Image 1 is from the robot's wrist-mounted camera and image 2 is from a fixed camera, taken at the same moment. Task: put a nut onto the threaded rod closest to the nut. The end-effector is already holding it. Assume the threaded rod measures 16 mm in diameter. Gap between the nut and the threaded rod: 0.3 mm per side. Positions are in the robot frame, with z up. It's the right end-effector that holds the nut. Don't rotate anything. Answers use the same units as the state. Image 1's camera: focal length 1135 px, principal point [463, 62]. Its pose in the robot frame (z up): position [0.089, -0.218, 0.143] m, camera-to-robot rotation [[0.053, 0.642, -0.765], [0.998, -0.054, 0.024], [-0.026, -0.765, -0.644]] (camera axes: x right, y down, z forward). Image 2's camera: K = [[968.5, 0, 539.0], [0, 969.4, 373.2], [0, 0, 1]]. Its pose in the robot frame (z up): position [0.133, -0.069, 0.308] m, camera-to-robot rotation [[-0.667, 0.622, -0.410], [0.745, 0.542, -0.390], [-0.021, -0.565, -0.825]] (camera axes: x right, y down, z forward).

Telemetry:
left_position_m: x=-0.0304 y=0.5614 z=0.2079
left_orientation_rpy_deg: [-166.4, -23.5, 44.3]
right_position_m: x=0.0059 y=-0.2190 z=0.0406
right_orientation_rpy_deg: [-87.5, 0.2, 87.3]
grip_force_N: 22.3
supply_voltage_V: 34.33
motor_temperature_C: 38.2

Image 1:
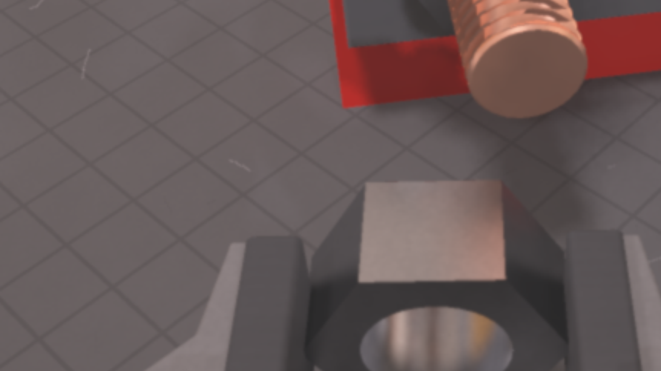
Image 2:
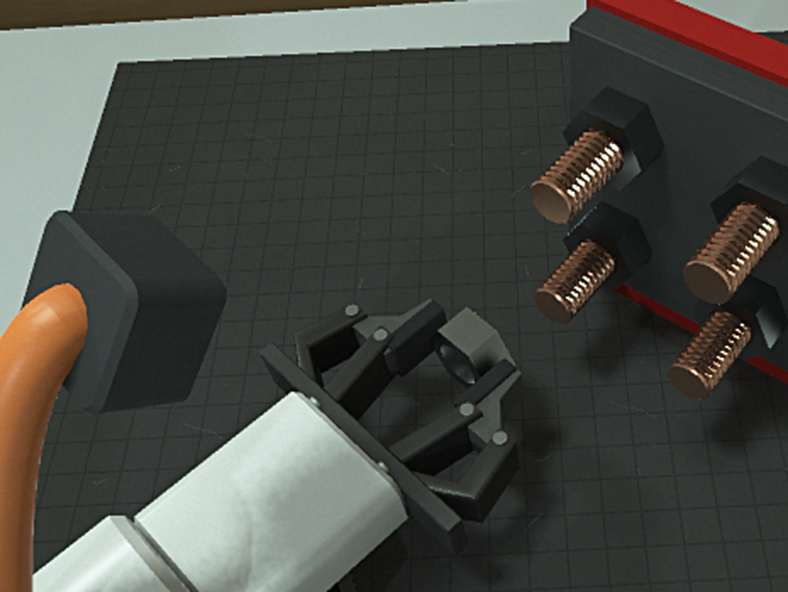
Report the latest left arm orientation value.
[-166.4, -23.5, 44.3]

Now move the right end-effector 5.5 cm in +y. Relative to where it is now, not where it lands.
x=0.0000 y=0.0550 z=0.0000

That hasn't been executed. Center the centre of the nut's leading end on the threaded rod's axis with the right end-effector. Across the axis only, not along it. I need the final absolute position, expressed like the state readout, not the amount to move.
x=0.0045 y=-0.2046 z=0.0501
